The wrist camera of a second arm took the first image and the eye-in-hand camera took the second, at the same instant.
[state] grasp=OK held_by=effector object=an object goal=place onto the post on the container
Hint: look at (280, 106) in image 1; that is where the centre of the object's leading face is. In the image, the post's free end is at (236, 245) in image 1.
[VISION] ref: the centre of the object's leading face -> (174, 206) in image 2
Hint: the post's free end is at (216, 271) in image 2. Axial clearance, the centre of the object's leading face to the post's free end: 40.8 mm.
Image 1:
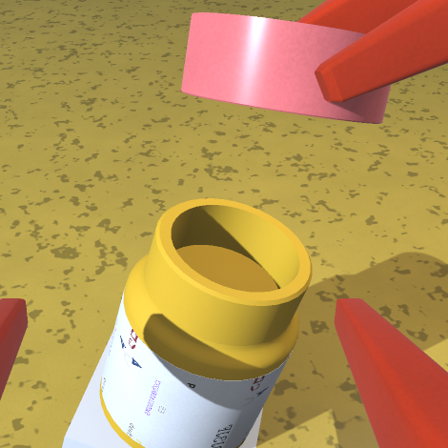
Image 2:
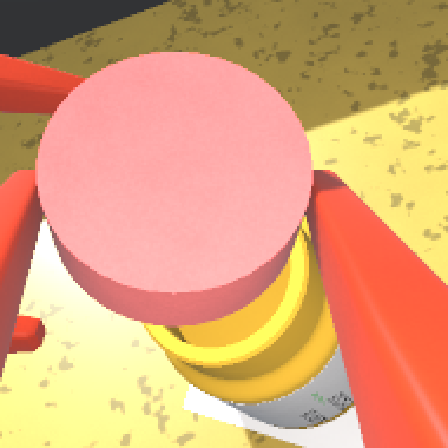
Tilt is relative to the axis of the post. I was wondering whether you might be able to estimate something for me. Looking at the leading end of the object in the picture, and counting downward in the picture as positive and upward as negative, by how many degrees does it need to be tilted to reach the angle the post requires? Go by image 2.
-2.0°
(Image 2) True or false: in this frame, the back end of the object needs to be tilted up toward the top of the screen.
False
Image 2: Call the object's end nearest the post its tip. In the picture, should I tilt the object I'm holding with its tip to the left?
No
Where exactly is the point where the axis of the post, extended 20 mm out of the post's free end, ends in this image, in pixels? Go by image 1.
(258, 188)
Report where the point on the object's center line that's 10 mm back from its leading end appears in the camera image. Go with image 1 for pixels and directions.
(287, 65)
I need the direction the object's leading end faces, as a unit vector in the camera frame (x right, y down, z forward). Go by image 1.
[-0.14, 0.94, 0.31]
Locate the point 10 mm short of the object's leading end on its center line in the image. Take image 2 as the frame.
(174, 183)
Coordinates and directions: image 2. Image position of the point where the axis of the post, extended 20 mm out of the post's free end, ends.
(185, 243)
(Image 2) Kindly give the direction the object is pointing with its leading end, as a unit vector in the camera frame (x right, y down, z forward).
[0.00, 0.50, 0.87]
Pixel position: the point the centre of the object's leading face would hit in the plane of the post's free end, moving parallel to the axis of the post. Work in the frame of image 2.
(240, 268)
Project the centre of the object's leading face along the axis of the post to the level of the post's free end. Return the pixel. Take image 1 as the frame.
(233, 231)
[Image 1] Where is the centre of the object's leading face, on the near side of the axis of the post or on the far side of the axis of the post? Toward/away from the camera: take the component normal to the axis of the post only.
far side
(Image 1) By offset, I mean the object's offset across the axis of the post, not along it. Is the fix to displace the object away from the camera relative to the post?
No
